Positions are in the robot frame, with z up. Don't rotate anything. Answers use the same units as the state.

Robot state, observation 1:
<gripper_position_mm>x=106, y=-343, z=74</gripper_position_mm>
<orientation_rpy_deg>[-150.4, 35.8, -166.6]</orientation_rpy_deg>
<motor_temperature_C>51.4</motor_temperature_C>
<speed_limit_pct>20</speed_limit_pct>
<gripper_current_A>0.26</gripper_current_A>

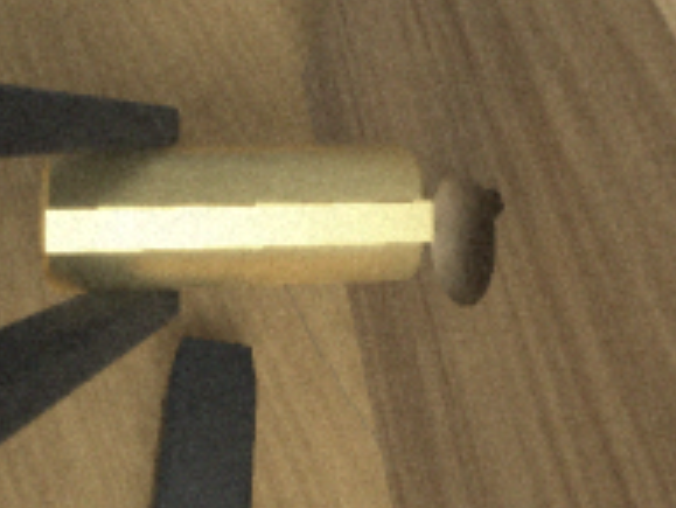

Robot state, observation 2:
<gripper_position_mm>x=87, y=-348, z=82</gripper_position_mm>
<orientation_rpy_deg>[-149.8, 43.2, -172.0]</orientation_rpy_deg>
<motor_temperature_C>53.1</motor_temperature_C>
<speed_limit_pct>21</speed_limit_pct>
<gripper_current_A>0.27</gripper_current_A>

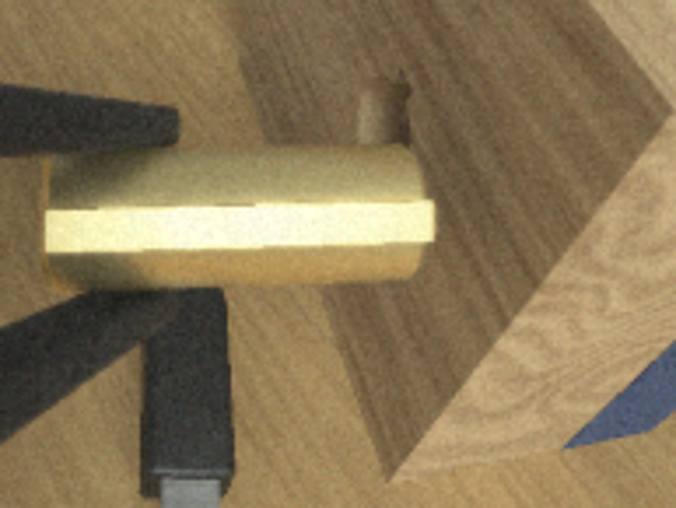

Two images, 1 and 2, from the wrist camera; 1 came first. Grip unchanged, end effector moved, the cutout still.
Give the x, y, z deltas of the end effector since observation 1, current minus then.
x=-19, y=-5, z=8
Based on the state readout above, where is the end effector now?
x=87, y=-348, z=82
